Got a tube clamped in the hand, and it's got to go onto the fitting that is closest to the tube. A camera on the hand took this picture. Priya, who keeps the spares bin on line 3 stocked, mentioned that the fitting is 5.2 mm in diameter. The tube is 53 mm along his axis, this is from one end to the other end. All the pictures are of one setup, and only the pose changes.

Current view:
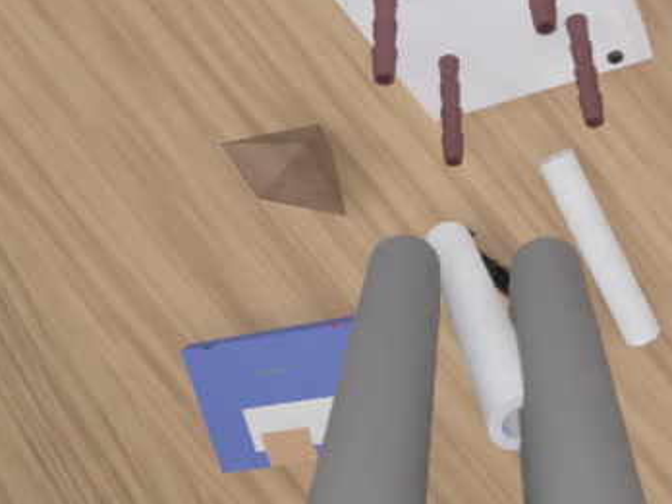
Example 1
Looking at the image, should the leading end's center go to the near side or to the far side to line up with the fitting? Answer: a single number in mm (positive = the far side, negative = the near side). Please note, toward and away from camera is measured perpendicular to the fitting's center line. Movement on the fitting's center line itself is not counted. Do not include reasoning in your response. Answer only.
-0.6

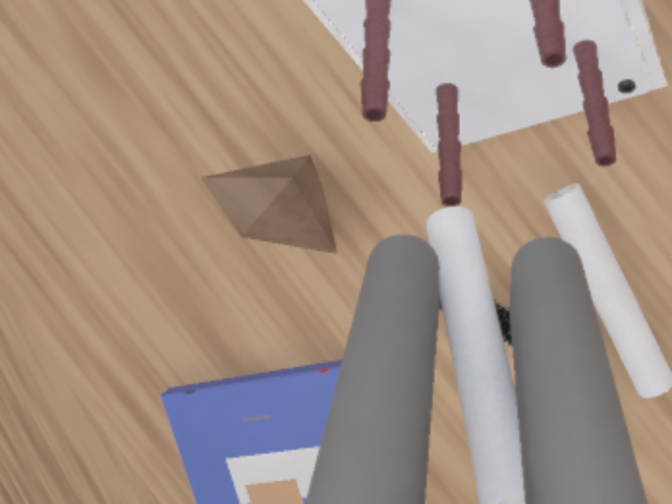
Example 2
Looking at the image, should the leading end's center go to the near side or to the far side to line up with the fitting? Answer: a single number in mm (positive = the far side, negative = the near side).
-1.4

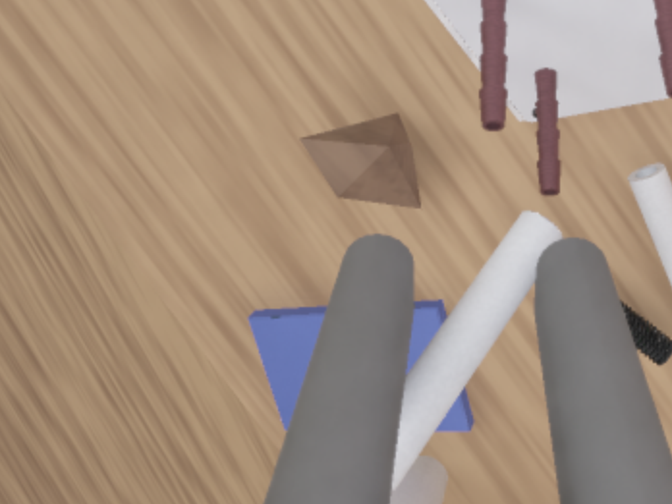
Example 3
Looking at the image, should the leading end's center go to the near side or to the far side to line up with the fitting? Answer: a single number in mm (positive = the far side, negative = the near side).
6.2

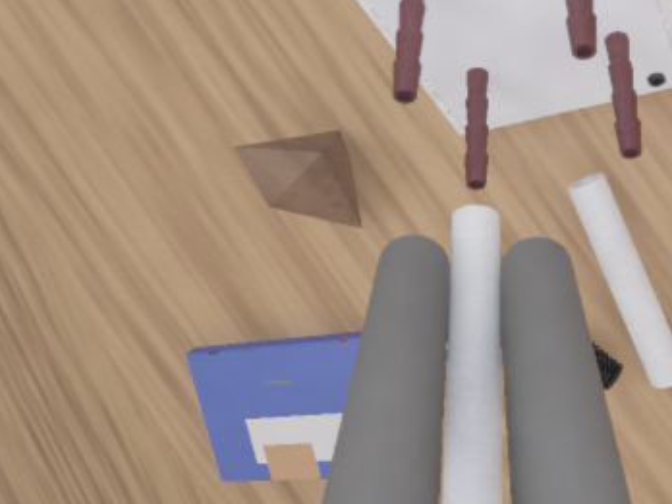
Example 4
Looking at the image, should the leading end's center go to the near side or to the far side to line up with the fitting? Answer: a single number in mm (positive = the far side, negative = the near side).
0.0

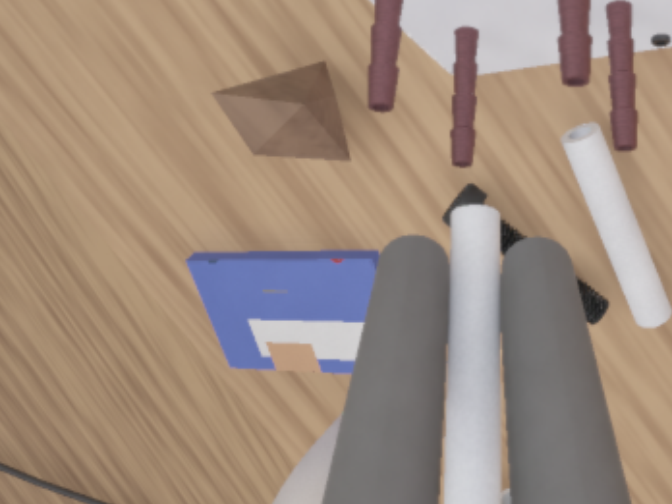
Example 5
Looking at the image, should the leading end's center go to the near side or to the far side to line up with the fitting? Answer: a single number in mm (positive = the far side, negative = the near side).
-4.2
